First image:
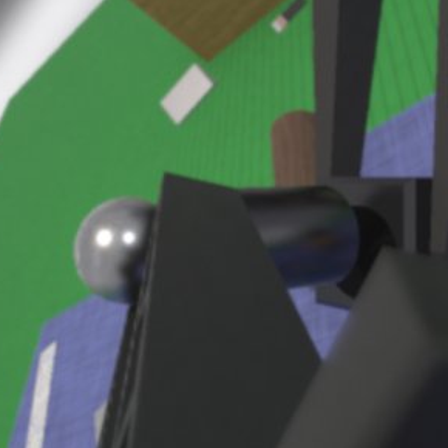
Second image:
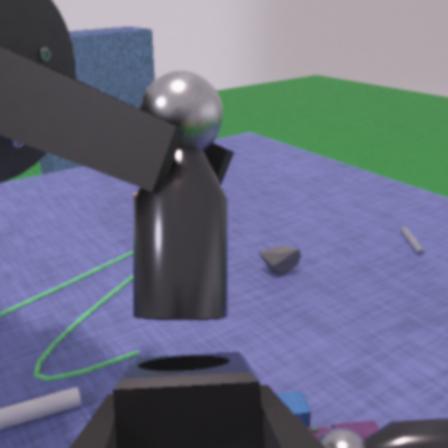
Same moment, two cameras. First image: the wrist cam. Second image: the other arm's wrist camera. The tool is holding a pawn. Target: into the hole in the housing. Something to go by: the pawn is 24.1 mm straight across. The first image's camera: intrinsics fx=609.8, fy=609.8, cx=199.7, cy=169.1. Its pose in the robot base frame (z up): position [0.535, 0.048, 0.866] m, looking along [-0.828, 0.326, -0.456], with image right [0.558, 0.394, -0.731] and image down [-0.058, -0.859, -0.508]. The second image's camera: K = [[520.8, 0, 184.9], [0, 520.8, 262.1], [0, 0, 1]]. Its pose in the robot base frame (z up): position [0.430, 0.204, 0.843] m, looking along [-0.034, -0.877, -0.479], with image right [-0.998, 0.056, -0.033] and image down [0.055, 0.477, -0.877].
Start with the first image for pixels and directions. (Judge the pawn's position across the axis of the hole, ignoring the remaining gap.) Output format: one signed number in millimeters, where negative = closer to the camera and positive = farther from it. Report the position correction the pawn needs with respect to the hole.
0.9
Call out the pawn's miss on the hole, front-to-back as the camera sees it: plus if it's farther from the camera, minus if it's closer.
-0.9 mm
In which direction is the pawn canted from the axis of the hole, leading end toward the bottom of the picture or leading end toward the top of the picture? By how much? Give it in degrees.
1 deg up
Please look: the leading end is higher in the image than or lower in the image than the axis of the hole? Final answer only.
higher
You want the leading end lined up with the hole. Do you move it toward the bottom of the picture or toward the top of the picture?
down
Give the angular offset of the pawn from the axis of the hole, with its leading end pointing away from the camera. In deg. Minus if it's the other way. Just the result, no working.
-4
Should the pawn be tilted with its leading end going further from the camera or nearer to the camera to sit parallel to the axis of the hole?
further
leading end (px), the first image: [324, 234]
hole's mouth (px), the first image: [358, 252]
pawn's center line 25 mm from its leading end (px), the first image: [240, 241]
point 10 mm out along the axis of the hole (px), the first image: [330, 255]
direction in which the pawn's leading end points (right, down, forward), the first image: [0.86, -0.01, 0.51]
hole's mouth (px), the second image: [183, 362]
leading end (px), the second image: [180, 317]
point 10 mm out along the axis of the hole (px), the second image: [181, 324]
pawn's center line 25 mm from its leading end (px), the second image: [180, 219]
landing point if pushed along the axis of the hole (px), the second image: [182, 366]
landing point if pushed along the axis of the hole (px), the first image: [359, 231]
